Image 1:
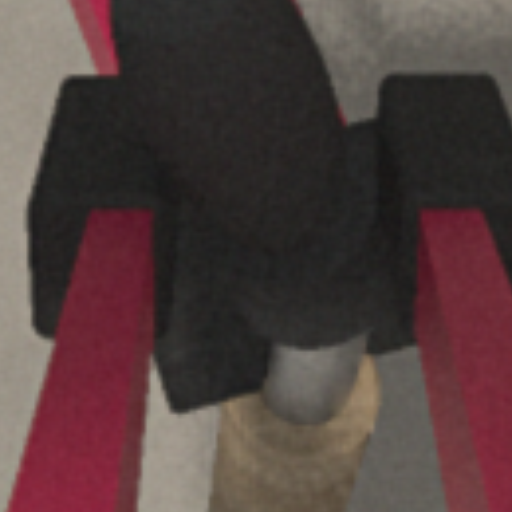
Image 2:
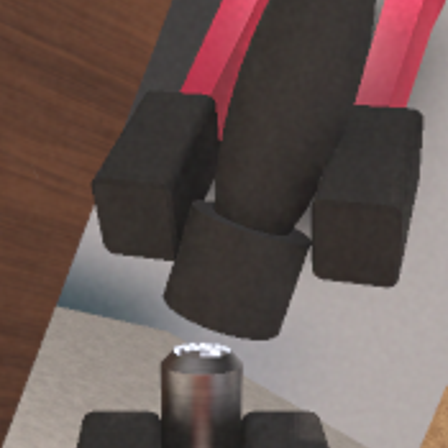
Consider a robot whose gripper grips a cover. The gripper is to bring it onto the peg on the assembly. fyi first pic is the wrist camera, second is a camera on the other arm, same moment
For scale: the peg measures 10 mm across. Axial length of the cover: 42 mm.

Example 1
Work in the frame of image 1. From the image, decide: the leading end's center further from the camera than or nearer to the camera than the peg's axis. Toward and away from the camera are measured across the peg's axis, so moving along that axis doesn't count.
Nearer

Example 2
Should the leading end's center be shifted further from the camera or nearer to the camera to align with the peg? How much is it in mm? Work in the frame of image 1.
Further, 2.5 mm

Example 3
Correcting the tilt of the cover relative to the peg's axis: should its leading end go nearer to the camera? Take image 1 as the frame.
Yes

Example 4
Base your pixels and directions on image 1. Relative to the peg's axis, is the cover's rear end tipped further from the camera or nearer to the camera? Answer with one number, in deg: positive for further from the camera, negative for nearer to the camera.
-6

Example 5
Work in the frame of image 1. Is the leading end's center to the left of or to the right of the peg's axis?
Left

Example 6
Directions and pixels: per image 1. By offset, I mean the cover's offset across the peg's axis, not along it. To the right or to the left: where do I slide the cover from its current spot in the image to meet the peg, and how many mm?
To the right, 1.2 mm
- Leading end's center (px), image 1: (315, 265)
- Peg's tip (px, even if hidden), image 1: (329, 264)
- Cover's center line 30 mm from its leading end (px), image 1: (226, 80)
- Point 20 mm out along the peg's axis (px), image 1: (356, 144)
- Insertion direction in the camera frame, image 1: [-0.06, 0.66, 0.74]
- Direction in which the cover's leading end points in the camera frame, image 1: [0.24, 0.63, 0.74]
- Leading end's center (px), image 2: (220, 315)
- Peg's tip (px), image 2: (201, 350)
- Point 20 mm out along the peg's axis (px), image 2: (202, 185)
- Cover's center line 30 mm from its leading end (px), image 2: (300, 74)
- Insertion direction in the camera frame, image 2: [0.00, 0.98, 0.19]
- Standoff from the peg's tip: 4.0 mm
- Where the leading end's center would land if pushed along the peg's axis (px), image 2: (220, 347)
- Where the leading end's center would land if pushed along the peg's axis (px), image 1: (311, 287)
